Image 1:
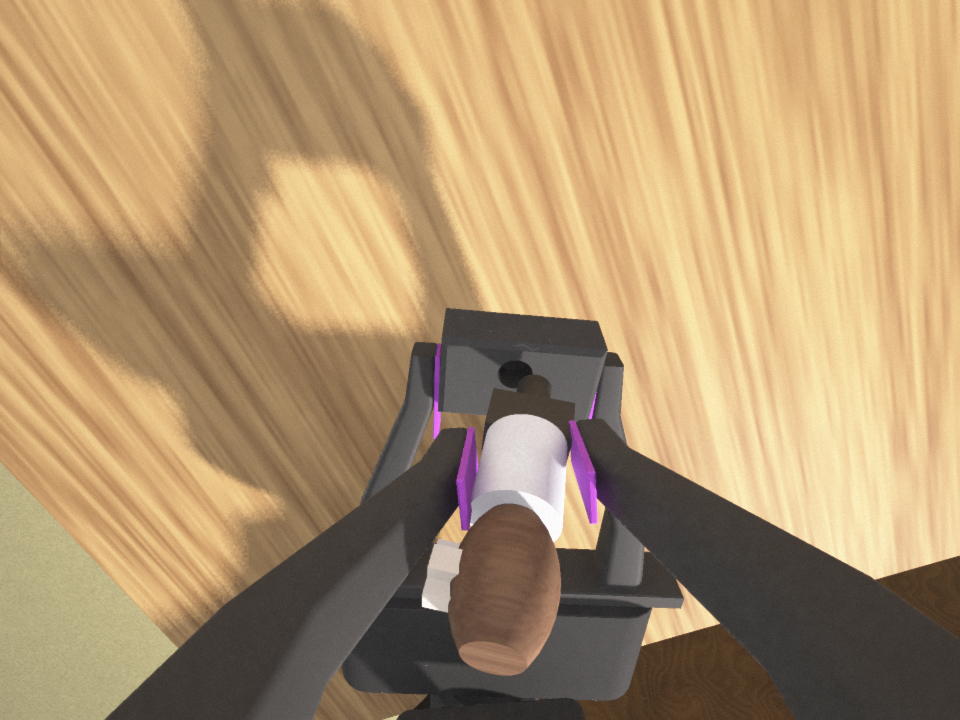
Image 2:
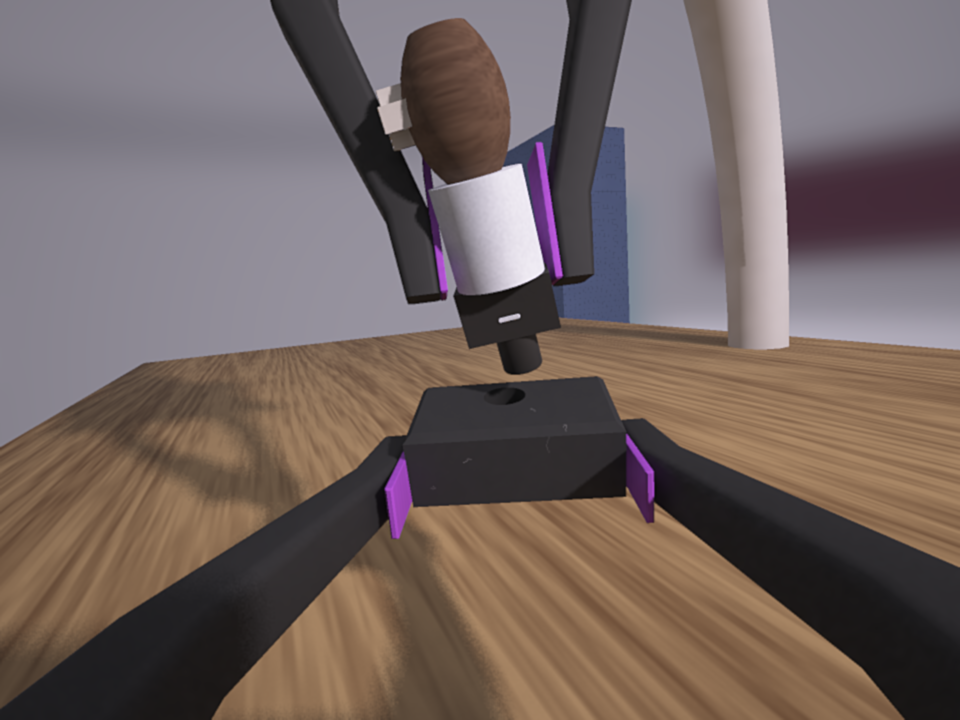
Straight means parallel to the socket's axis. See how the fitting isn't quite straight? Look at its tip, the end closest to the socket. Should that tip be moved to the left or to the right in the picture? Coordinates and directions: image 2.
Left
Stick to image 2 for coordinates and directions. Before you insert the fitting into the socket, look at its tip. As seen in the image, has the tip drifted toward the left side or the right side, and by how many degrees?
The right side, 9 degrees
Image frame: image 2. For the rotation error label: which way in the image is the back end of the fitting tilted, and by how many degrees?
Left, 9°
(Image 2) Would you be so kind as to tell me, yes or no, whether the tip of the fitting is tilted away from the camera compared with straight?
Yes
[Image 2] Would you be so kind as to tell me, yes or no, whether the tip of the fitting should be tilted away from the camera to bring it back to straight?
No
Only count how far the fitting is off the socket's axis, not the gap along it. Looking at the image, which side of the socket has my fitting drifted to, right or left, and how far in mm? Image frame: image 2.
Right, 4.5 mm
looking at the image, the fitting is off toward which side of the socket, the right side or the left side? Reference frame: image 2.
the right side
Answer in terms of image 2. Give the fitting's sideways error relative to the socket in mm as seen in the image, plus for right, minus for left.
+4.5 mm
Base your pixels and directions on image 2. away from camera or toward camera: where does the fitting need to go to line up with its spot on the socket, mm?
toward camera, 1.0 mm
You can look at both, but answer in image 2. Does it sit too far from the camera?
Yes.
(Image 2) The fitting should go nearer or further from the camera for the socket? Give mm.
Nearer, 1.0 mm.
